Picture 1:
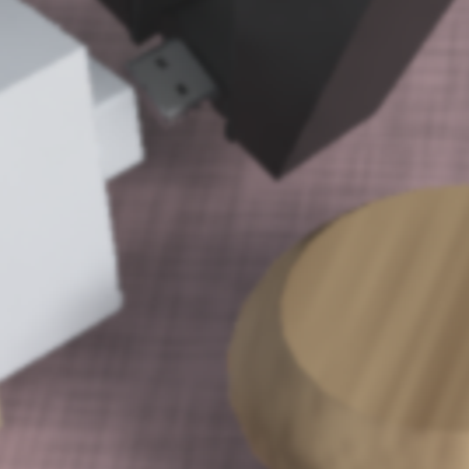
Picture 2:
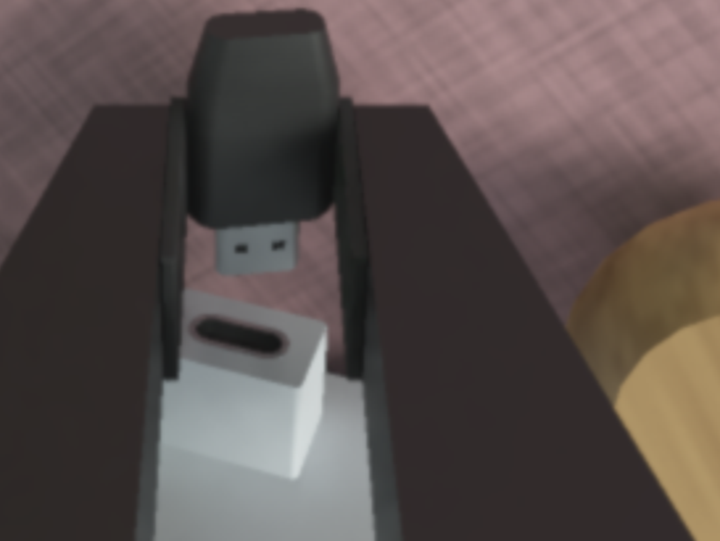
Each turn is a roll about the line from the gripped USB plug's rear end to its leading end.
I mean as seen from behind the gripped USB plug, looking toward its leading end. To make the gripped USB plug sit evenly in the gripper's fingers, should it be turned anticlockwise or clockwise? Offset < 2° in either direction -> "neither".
clockwise
